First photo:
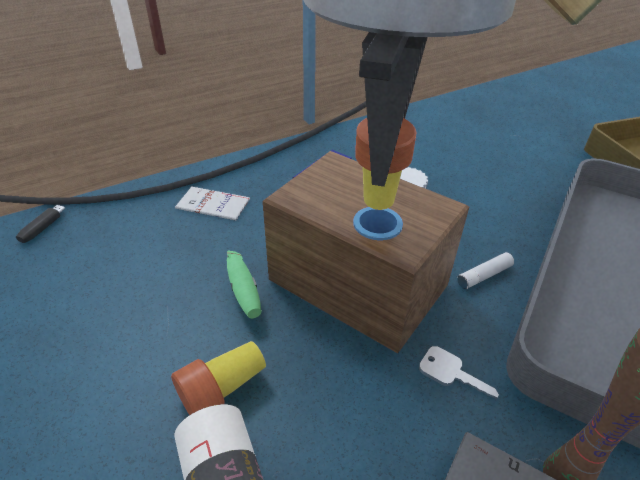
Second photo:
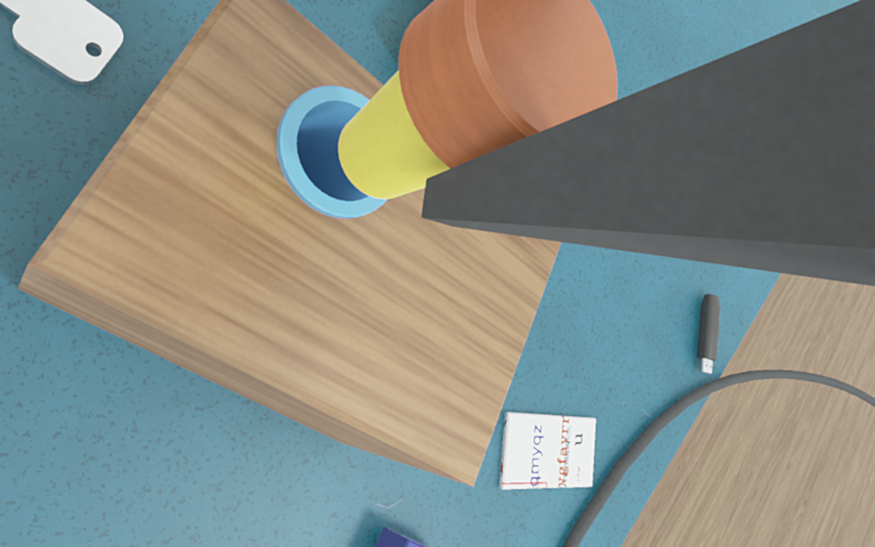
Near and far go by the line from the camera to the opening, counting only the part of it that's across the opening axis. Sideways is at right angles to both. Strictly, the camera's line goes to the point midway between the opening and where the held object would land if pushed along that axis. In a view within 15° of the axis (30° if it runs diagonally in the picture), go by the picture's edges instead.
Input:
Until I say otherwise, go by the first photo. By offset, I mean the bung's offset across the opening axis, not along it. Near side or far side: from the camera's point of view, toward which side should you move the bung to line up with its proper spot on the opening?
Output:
Near side
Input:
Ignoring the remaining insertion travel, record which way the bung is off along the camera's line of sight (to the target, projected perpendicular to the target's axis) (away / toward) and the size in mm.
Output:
Away, 4 mm
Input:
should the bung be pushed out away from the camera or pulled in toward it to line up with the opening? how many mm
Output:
pulled in toward the camera, 4 mm
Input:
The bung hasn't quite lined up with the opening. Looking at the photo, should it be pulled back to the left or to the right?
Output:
It should be pulled back to the right.
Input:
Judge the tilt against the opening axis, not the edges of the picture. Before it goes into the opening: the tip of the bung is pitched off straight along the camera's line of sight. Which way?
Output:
Away from the lens
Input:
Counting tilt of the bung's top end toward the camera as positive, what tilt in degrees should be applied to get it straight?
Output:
-5°
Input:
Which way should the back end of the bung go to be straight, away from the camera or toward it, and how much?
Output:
Away from the camera, 5 degrees.
